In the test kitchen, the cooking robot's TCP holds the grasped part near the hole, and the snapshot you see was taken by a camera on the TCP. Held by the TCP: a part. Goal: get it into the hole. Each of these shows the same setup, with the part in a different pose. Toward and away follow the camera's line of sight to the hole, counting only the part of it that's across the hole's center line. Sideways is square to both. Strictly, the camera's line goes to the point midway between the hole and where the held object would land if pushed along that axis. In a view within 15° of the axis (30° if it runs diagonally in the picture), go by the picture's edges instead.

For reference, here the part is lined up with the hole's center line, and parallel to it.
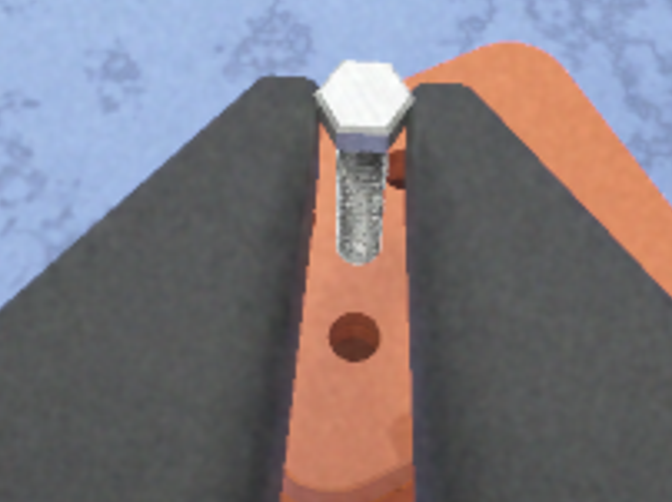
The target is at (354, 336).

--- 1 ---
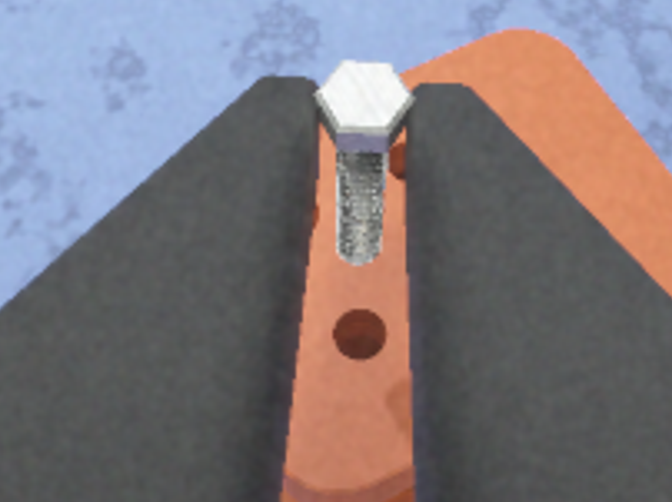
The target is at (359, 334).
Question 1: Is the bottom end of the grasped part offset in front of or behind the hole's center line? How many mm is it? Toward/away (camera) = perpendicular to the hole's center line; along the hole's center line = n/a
behind, 1 mm
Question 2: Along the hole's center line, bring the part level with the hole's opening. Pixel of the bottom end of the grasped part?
(361, 322)

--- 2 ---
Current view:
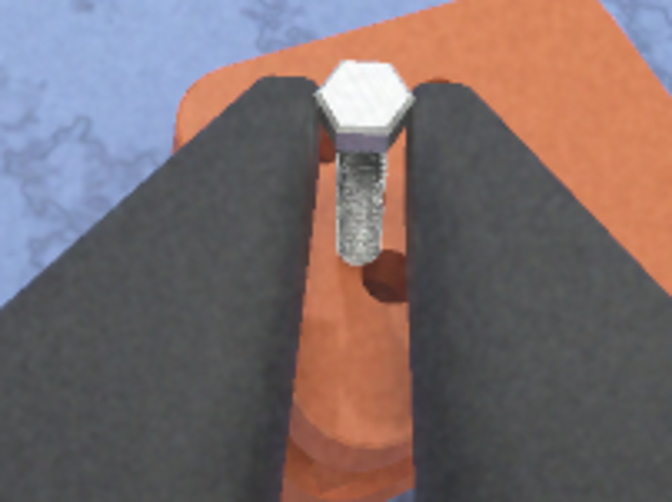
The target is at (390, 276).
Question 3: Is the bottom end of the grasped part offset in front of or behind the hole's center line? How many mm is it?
behind, 1 mm
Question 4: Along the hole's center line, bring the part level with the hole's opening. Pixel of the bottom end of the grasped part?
(355, 252)

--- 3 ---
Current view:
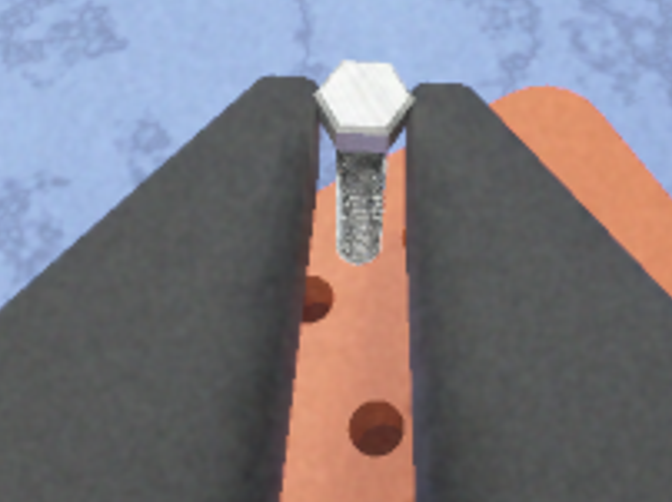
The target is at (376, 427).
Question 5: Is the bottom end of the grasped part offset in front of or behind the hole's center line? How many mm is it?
behind, 12 mm
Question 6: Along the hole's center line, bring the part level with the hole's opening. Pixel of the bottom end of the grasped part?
(378, 327)

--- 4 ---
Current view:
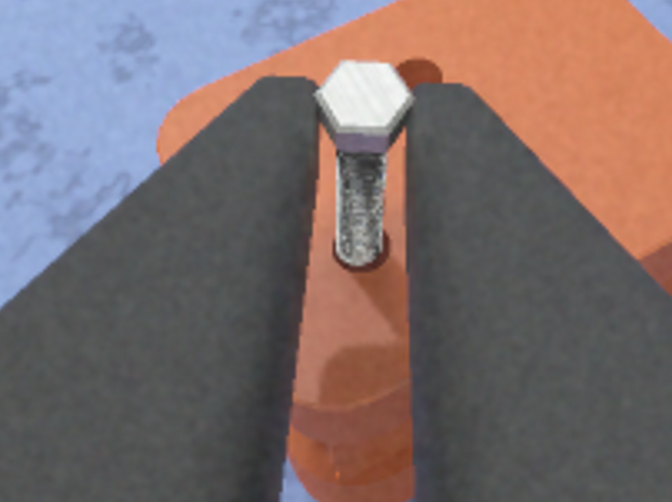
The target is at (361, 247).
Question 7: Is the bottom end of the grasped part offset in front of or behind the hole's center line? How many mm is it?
0 mm
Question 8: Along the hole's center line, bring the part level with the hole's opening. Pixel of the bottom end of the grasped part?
(359, 248)

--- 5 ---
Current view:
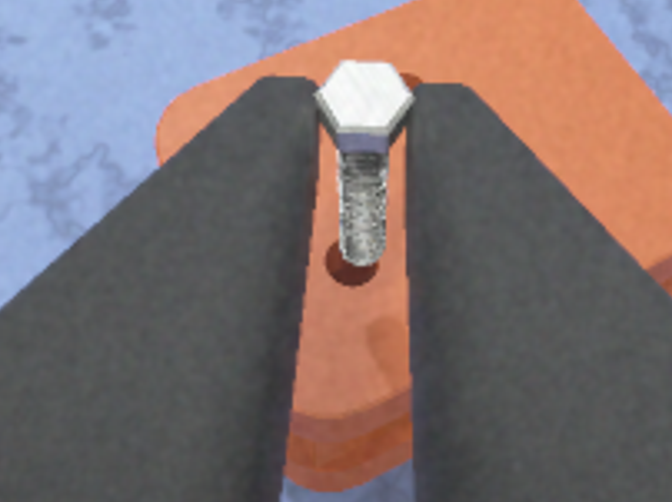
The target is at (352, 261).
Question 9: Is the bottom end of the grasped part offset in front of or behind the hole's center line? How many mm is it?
in front, 4 mm
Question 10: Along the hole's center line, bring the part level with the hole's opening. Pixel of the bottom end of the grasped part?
(360, 291)

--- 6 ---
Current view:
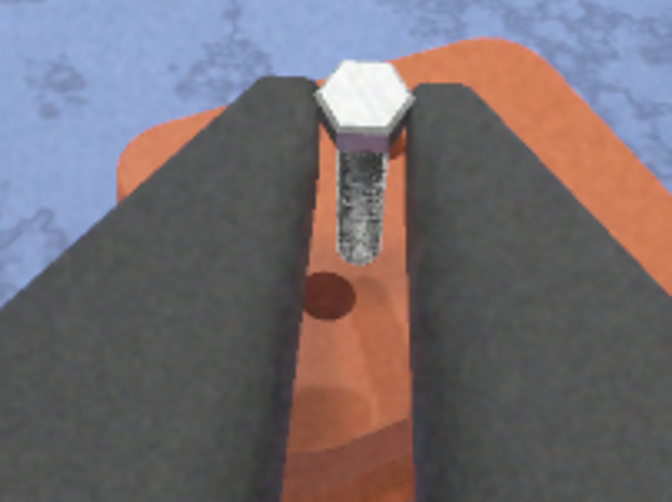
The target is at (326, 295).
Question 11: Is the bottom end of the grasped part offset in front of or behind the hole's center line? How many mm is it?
behind, 4 mm
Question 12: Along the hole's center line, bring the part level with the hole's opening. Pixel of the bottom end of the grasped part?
(353, 273)
